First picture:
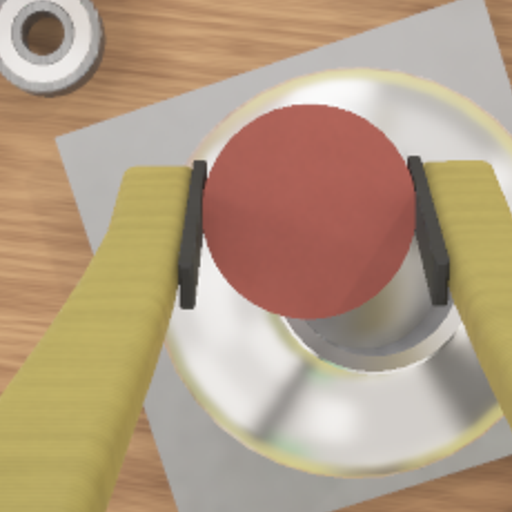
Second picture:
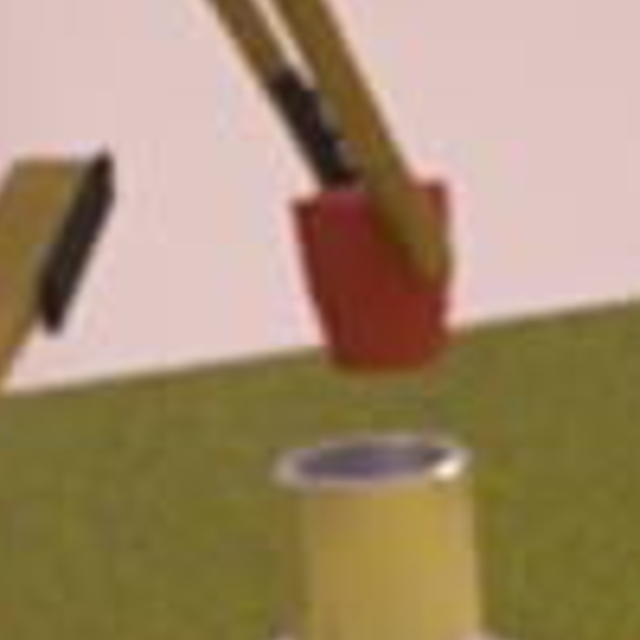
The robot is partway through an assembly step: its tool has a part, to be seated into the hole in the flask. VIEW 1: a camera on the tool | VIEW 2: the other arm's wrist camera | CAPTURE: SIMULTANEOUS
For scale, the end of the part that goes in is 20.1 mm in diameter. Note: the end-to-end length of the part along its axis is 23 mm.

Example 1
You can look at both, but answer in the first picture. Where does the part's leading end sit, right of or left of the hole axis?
left
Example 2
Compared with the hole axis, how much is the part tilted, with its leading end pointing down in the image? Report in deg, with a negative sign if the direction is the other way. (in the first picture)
-1.9
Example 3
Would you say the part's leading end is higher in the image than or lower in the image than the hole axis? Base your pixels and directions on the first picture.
higher
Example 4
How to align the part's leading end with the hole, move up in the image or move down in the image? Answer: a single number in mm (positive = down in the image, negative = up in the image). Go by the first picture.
6.2
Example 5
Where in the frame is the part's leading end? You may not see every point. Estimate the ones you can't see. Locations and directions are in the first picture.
x=304, y=216
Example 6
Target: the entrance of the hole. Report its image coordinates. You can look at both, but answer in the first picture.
x=374, y=271
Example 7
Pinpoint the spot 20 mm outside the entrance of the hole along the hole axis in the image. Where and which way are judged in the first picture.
x=387, y=268
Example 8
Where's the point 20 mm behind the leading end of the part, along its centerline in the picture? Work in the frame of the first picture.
x=308, y=212
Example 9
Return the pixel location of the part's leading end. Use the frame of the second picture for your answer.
x=389, y=361
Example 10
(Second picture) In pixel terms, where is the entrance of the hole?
x=370, y=459
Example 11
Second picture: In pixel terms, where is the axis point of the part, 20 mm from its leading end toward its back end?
x=371, y=214
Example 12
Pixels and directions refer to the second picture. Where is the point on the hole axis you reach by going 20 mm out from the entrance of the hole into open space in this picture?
x=356, y=309
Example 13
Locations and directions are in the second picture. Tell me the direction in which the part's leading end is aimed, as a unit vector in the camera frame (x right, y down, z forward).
[0.13, 0.96, 0.24]
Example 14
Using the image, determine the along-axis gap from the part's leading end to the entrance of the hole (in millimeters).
10.8 mm
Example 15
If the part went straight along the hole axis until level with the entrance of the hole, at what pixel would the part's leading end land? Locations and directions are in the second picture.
x=396, y=439
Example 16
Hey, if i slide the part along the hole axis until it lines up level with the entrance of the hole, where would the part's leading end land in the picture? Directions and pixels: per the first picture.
x=303, y=221
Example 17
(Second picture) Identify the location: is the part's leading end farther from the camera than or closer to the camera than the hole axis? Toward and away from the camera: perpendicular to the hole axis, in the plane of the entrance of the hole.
farther
